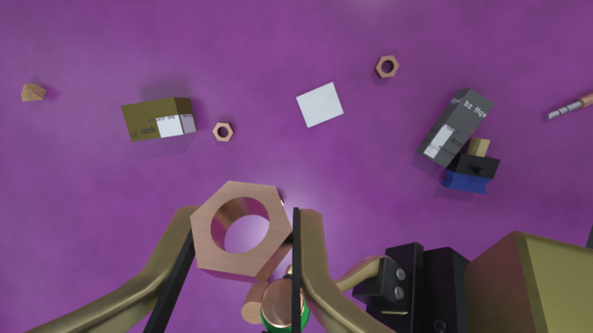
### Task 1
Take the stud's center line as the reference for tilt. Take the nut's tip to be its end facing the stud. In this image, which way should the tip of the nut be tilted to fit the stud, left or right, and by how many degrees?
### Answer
Left, 2 degrees

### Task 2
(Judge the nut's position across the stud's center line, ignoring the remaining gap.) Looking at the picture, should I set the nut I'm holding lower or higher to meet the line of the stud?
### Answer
lower

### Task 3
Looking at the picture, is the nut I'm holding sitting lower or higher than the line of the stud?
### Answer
higher

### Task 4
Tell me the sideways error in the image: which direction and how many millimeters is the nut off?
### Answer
Left, 7.7 mm

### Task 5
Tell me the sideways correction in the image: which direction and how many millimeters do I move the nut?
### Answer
Right, 7.7 mm

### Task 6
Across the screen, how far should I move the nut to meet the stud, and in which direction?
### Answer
7.7 mm to the right
